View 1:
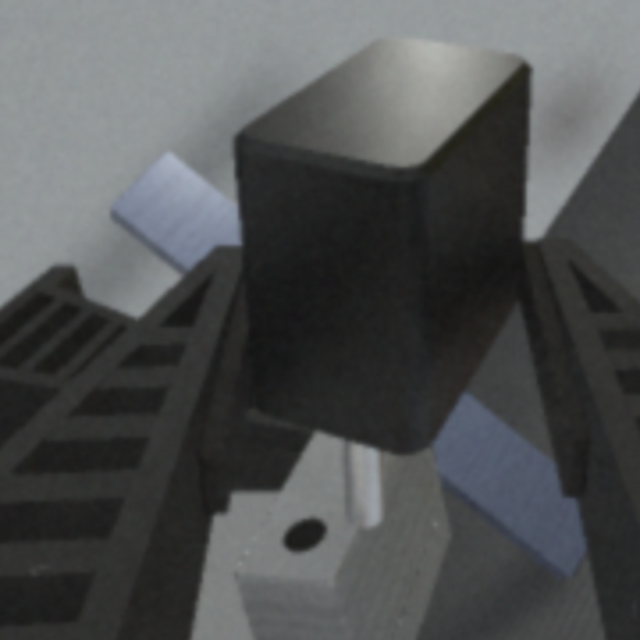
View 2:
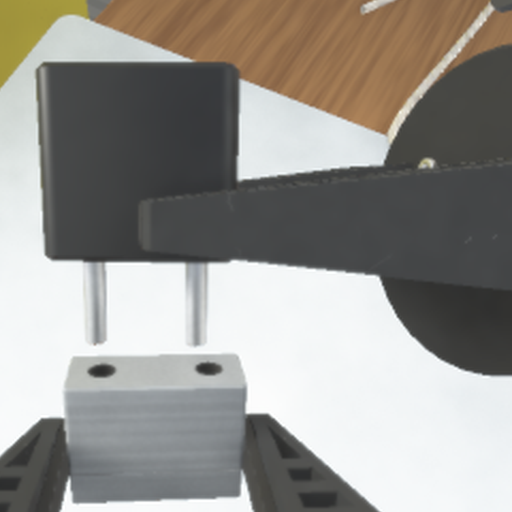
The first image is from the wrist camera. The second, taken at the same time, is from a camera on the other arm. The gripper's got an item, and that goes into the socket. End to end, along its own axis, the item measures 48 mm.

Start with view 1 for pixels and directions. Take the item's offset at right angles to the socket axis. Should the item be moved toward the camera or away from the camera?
away from the camera

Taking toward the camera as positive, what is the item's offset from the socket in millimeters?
2.5 mm

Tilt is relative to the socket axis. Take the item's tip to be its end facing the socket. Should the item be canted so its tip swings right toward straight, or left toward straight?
Right

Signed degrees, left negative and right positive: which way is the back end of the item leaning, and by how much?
+9°

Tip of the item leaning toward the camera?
No

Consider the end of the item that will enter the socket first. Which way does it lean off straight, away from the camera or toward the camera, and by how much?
Away from the camera, 6°

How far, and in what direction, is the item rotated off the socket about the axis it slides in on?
7 degrees clockwise

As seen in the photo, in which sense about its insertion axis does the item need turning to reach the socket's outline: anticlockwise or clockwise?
anticlockwise

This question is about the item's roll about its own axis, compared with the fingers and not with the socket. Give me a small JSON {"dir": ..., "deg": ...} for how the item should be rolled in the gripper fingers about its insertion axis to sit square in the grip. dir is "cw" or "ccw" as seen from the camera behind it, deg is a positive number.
{"dir": "ccw", "deg": 26}

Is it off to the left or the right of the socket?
right

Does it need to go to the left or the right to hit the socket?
left

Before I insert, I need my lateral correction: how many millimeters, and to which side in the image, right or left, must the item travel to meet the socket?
8.0 mm, left
